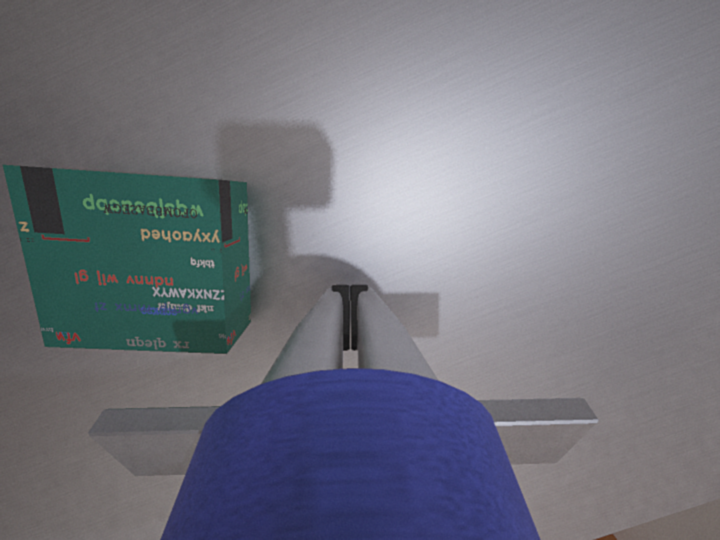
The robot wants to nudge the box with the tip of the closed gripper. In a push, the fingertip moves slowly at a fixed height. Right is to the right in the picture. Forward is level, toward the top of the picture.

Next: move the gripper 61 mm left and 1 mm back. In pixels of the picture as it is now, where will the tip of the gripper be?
(194, 296)

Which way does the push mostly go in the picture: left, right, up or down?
left

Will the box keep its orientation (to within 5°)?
No.
